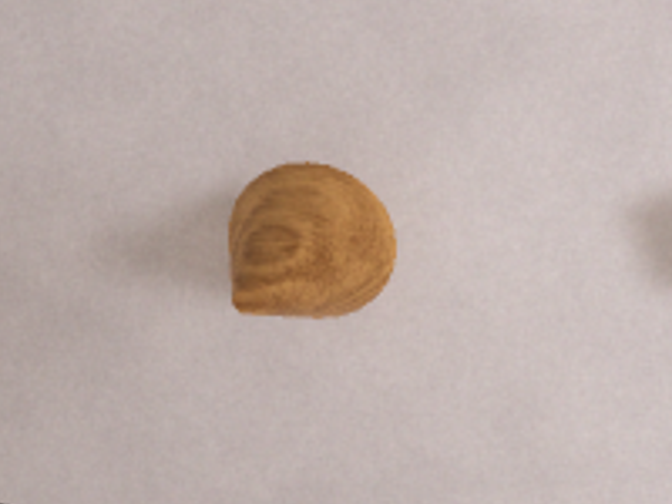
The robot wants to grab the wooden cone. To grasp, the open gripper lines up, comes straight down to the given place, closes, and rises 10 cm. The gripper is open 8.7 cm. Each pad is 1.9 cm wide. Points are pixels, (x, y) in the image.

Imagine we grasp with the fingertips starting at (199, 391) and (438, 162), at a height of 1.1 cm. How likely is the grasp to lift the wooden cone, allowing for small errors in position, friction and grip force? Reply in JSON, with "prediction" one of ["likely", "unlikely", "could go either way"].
{"prediction": "likely"}
